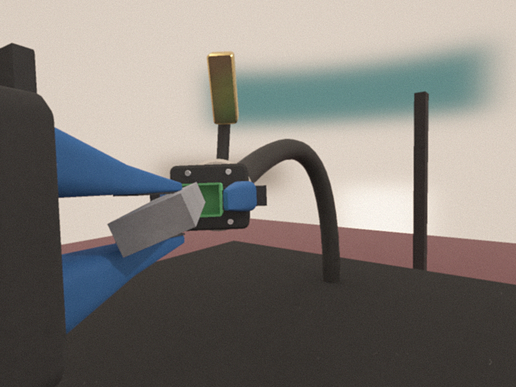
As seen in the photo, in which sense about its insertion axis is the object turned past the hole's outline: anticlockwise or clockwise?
anticlockwise
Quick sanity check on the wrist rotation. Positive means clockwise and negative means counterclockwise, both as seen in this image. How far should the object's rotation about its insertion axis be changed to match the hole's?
21°
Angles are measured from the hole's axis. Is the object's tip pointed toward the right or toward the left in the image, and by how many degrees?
Toward the left, 3°
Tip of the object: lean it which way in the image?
Right
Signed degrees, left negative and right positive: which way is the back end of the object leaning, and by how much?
+3°
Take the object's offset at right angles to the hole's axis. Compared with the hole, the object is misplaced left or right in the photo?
Left
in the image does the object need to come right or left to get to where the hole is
right
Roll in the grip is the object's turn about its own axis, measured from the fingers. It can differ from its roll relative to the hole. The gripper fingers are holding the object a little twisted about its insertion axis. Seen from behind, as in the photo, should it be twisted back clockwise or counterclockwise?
Clockwise
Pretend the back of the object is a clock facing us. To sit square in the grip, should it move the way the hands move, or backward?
It should move the way the hands move, 21°.
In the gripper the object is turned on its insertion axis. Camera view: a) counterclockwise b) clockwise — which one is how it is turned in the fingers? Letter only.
a
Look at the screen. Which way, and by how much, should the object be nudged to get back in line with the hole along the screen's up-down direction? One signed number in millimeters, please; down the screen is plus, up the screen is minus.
+1 mm
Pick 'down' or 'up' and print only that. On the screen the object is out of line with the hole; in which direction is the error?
up
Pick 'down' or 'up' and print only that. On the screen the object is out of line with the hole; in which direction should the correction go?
down
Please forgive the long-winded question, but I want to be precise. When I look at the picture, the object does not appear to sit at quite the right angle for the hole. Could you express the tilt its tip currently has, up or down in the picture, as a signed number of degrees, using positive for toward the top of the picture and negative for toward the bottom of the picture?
+3°
